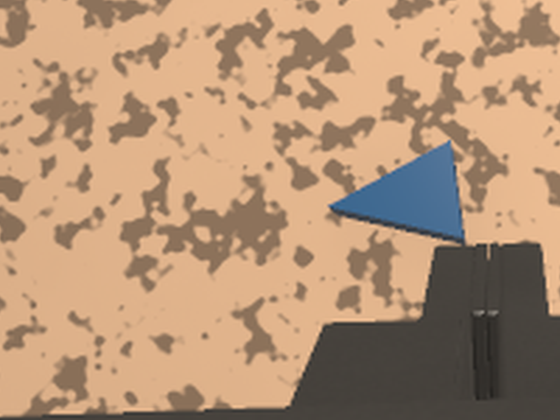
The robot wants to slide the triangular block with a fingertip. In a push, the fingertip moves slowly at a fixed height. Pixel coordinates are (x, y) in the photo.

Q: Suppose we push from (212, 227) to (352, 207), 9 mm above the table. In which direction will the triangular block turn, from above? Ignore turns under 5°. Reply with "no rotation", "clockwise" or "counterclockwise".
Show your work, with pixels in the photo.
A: In the photo, it goes mostly right.
The center of mass is at (416, 199).
The push's line passes through the center of mass.
Pushing right, through the center of mass, slides it with almost no turn.
Answer: no rotation
